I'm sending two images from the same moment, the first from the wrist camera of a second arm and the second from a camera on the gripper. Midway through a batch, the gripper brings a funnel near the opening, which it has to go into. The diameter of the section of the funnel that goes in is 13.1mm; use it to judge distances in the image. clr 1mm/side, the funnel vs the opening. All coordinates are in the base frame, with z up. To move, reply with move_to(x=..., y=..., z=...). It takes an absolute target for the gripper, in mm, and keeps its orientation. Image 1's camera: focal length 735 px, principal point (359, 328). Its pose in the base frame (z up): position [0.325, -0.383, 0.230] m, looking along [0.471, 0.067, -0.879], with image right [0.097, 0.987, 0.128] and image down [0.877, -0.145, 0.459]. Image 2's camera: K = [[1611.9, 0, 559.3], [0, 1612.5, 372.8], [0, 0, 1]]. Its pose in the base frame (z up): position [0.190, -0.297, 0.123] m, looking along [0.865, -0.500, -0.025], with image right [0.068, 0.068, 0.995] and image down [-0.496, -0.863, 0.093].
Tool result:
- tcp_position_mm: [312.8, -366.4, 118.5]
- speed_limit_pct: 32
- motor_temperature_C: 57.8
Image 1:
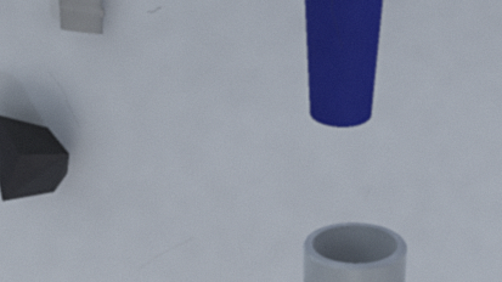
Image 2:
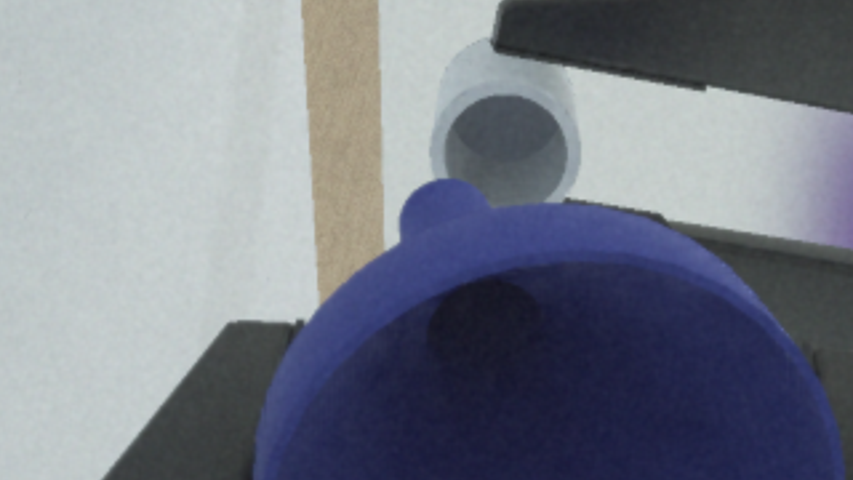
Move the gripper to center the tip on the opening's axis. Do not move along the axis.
move_to(x=313.6, y=-364.4, z=124.9)
